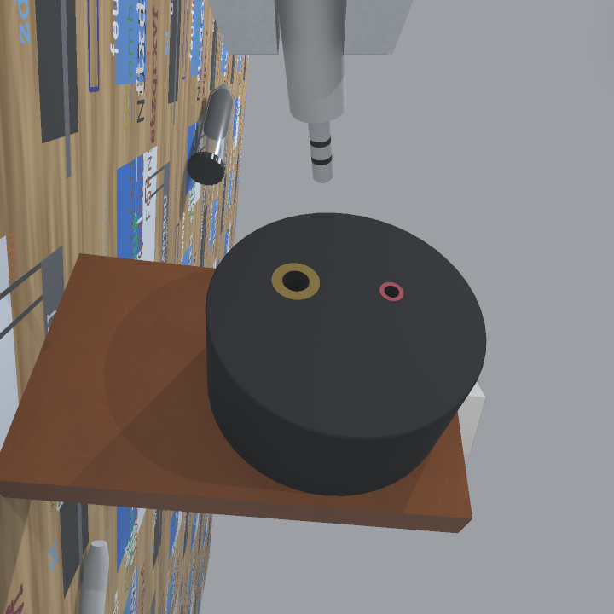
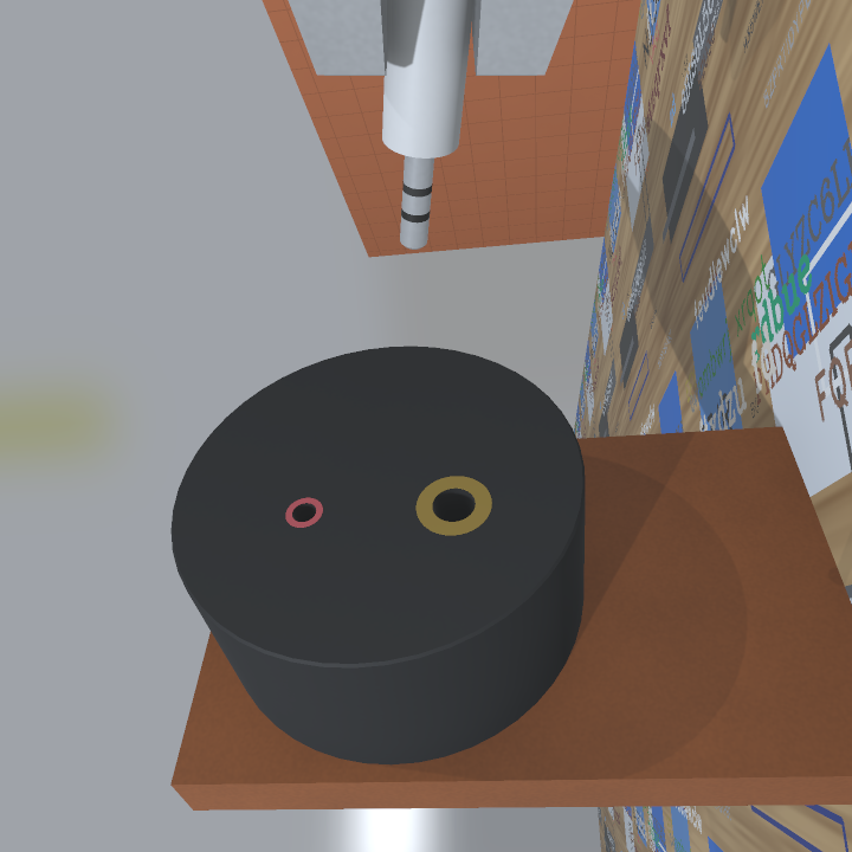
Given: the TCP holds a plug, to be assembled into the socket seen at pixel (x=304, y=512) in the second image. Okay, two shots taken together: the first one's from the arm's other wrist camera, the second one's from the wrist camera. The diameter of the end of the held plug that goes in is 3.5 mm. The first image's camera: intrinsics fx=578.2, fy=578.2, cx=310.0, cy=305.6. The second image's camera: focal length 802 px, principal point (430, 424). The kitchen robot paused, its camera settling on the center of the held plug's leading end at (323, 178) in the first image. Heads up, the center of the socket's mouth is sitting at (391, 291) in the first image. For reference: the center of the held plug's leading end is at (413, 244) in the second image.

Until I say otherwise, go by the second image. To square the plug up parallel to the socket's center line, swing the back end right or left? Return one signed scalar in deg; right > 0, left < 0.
-11

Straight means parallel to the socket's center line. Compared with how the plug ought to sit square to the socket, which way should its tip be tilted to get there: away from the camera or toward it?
Toward it

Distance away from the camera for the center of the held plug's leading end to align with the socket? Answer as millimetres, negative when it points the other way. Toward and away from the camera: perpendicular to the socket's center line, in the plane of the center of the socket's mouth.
-4

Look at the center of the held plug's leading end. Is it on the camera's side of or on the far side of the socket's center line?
Far side
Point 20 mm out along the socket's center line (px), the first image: (413, 232)
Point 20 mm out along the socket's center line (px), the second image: (270, 421)
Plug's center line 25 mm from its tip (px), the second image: (427, 40)
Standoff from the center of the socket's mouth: 40 mm
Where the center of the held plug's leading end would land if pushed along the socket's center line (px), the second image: (447, 455)
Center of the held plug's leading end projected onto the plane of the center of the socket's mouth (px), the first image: (298, 315)

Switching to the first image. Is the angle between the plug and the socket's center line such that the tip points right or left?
Right
